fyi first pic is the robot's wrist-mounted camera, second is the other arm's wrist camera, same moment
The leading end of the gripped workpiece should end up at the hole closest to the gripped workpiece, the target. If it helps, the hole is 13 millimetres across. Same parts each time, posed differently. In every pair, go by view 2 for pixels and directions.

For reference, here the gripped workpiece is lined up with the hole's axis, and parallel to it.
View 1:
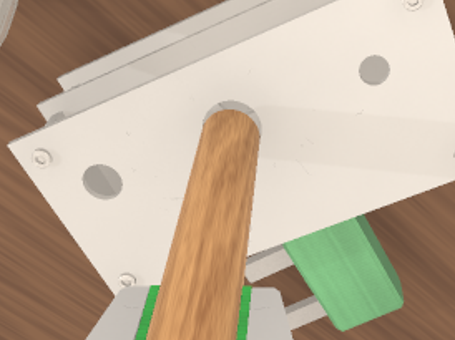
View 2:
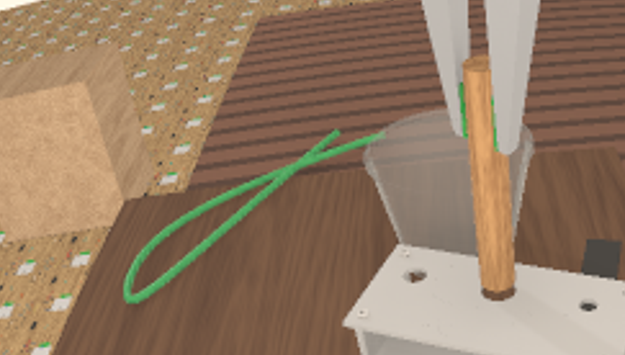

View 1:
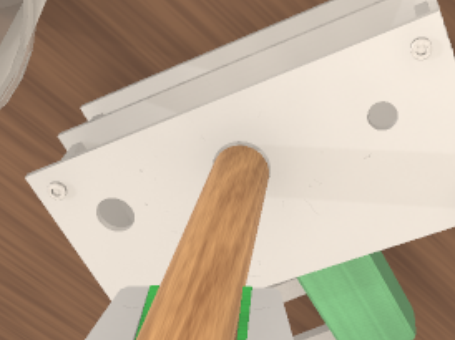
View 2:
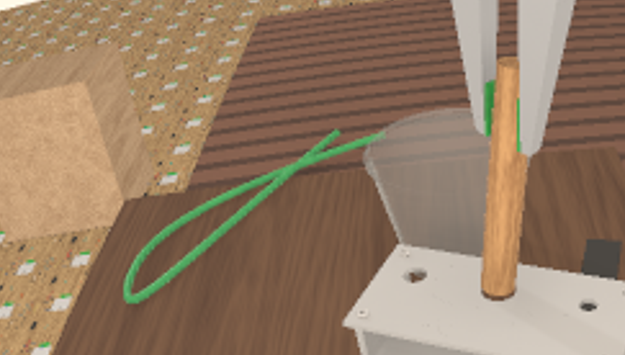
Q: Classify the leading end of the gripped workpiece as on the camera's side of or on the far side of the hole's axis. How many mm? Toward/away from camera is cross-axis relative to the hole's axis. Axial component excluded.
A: 0 mm
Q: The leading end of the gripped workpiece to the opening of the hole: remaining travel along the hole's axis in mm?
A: 2 mm

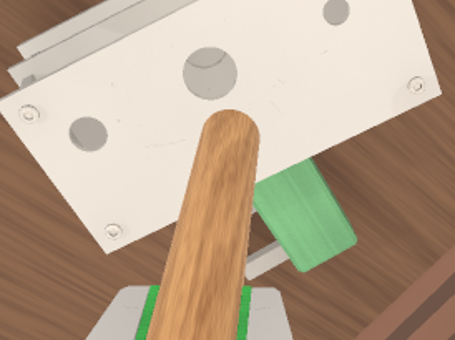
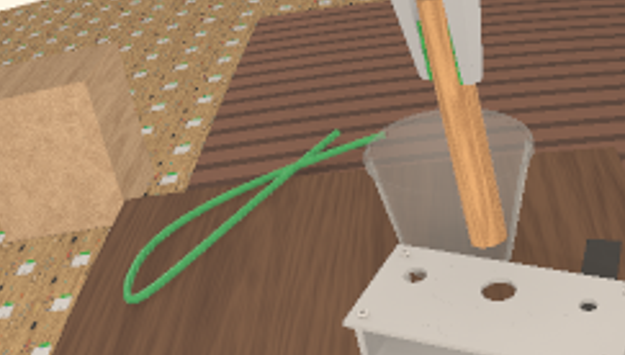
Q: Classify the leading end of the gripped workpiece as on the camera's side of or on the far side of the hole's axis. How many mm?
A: Camera's side, 5 mm
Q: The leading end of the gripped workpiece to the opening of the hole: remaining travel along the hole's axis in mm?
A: 26 mm

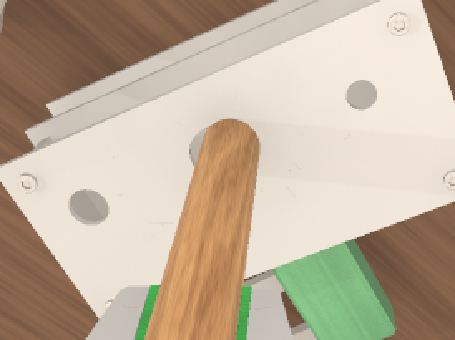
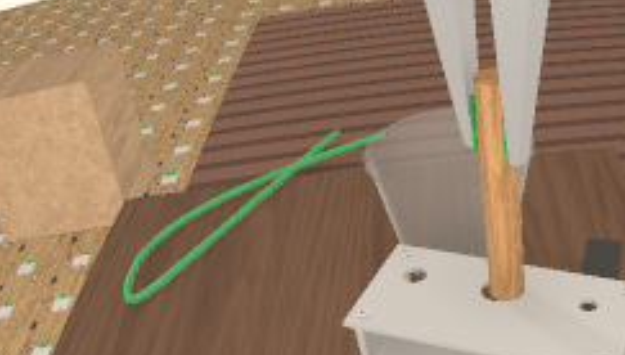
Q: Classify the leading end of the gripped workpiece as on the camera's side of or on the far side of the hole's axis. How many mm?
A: Camera's side, 1 mm
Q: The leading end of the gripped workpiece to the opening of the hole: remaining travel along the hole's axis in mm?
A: 0 mm

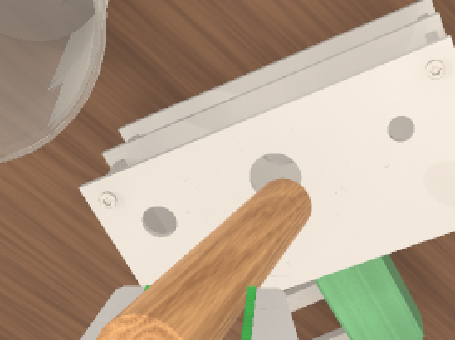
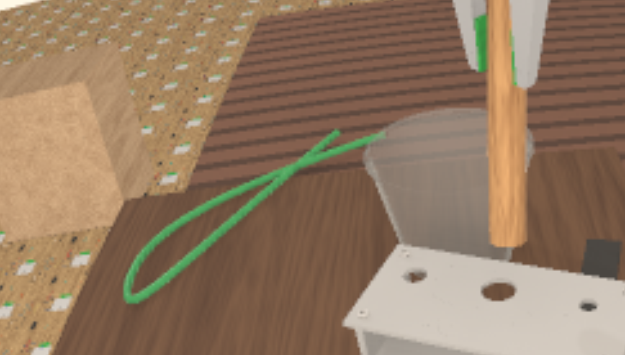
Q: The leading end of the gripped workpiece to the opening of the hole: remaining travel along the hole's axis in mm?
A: 22 mm
